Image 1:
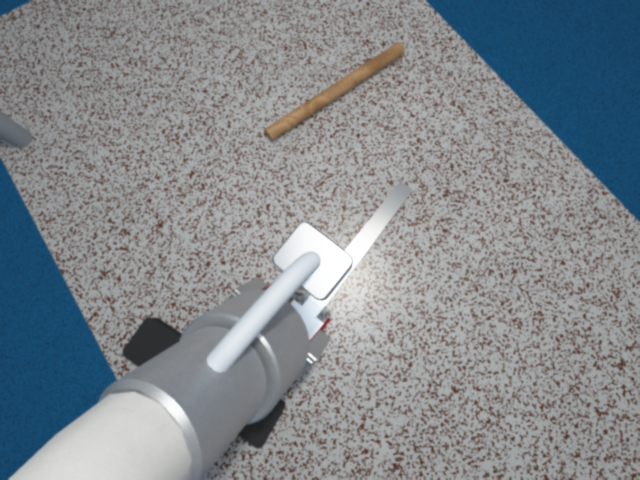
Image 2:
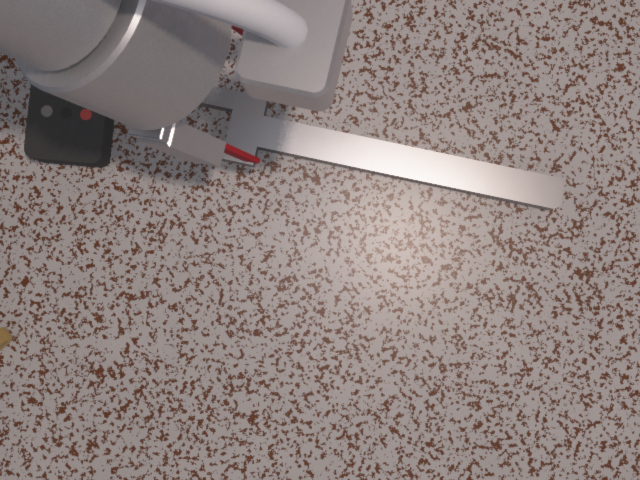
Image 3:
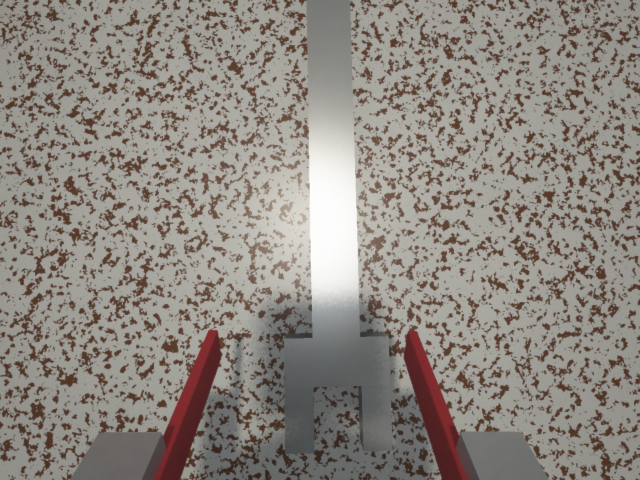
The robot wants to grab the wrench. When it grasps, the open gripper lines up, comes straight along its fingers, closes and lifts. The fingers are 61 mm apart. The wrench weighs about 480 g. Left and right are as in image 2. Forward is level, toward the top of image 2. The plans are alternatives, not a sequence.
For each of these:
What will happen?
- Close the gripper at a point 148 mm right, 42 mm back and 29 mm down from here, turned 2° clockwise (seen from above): It swings in the fingers, since they grip too far from its center of mass.
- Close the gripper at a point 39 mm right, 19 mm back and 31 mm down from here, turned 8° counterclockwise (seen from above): It's held firmly, and lifts cleanly.
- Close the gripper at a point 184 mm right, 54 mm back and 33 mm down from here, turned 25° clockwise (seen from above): It slips out as the fingers close.
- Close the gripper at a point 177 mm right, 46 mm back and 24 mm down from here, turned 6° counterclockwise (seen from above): The fingers miss it, and close on air.
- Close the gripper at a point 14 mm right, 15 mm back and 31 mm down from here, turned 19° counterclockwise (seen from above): It swings in the fingers, since they grip too far from its center of mass.
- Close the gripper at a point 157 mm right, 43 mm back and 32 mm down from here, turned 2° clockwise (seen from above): It swings in the fingers, since they grip too far from its center of mass.
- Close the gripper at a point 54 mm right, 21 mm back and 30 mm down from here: It's held firmly, and lifts cleanly.
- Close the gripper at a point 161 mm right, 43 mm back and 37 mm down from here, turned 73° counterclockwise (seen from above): A finger hits the wrench on the way in.
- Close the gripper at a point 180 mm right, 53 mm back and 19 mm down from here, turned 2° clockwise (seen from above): The fingers miss it, and close on air.
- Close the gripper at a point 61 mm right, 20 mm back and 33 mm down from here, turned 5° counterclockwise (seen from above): It's held firmly, and lifts cleanly.
